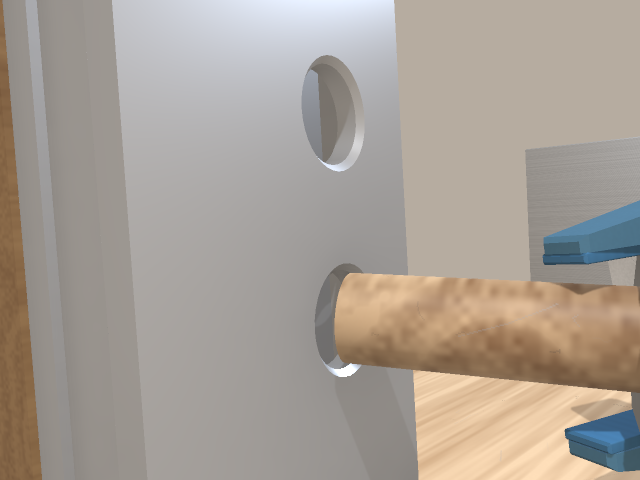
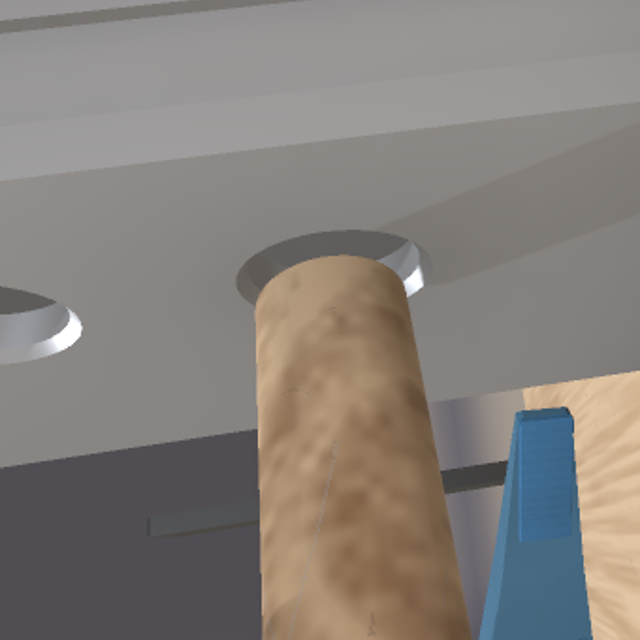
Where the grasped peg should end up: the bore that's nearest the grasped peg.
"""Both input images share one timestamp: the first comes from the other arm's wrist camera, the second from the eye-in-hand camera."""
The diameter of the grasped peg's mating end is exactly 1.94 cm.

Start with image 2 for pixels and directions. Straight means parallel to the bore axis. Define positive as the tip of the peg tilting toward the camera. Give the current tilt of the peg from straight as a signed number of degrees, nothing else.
-14

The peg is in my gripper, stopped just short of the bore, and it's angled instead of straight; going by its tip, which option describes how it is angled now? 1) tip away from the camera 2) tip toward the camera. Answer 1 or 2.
1

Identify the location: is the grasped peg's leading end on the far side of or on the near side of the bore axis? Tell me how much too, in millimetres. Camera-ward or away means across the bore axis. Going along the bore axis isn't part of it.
far side, 2.9 mm

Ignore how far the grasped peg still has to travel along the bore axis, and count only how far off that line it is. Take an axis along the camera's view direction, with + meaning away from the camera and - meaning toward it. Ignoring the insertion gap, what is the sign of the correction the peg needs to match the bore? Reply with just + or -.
-

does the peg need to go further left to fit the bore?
no

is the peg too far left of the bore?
yes
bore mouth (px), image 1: [347, 319]
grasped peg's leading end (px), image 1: [349, 317]
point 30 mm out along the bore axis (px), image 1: [477, 327]
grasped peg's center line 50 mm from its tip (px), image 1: [603, 336]
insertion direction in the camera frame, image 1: [-0.82, 0.02, 0.57]
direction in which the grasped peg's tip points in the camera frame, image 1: [-0.93, -0.03, 0.36]
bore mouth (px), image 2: [336, 277]
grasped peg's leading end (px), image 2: [332, 305]
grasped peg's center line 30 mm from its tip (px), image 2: [357, 537]
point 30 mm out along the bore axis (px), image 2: [352, 529]
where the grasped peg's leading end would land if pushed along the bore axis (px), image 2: [331, 288]
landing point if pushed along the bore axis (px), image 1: [340, 317]

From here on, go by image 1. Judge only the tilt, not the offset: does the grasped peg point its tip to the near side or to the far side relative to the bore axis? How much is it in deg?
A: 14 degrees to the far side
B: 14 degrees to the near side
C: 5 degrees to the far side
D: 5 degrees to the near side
B

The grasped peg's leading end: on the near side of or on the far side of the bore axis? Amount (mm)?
near side, 2.9 mm

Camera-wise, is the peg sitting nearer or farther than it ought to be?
nearer

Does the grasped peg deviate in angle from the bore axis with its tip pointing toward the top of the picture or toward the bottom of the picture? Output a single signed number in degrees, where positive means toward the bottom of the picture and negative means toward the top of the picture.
-1
